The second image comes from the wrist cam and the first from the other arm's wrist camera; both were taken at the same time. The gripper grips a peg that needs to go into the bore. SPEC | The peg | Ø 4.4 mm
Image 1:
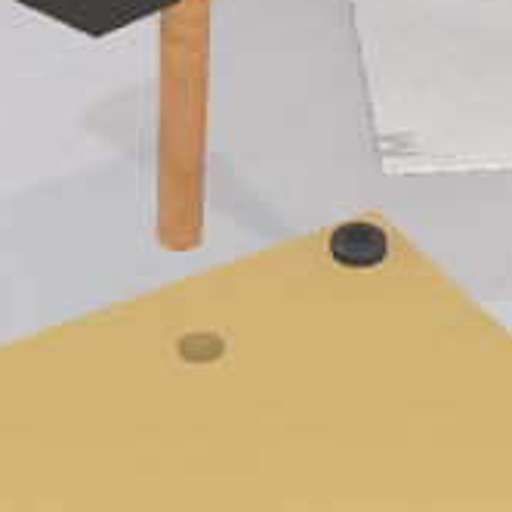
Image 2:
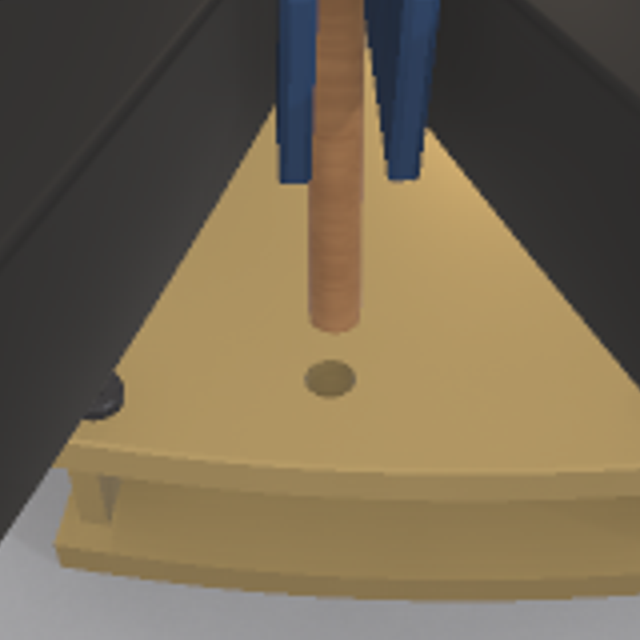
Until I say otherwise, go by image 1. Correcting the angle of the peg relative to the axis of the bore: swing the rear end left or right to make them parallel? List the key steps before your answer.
Lower end at [179, 235]
20 mm back along its center line: [183, 64]
If it were straight, that would be at [169, 53]
The difference has a component of 13.9 px right
At about 11.41 px/mm, that's 13.9 / 11.41 = 1.2 mm
Its rear end leans asin(1.2 / 20) = 3° that way, so its lower end points left
Final answer: Left
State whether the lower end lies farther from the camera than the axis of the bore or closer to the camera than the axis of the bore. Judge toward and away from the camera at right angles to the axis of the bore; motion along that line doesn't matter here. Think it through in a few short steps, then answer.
Image 1: lower end at [179, 235], bore at [200, 347]
Image 2: lower end at [334, 316], bore at [330, 378]
Let g be the gap along the axis, d the offset away from image 1's camera, and s the offset to the right in image 1
s ≈ -1.5 mm
In image 1 it looks 10.5 mm out along the axis: 0.76 g + 0.65 d = 10.5
In image 2 it looks 5.5 mm out along the axis: 0.62 g - 0.68 d + 0.39 s = 5.5
Solving: g = 12.1 mm, d = 2.0 mm
Final answer: Farther
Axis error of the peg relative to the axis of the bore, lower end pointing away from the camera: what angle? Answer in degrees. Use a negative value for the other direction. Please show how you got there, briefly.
Lower end at [179, 235]
20 mm back along its center line: [183, 64]
If it were straight, that would be at [169, 53]
The difference has a component of 10.2 px closer to the camera
At about 6.04 px/mm, that's 10.2 / 6.04 = 1.7 mm
Its rear end leans asin(1.7 / 20) = 5° that way, so its lower end points farther from the camera
Final answer: +5
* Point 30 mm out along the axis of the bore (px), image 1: [188, 85]
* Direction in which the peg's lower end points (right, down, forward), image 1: [0.03, 0.76, 0.65]
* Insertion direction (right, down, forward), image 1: [0.09, 0.81, 0.58]
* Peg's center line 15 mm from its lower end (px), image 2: [335, 178]
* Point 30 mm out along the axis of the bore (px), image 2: [334, 142]
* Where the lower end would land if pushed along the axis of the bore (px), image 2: [332, 399]
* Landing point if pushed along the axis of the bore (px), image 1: [184, 334]
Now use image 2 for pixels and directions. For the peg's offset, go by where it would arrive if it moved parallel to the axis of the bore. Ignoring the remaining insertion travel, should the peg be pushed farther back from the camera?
Yes.
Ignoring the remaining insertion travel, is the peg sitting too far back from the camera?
No.
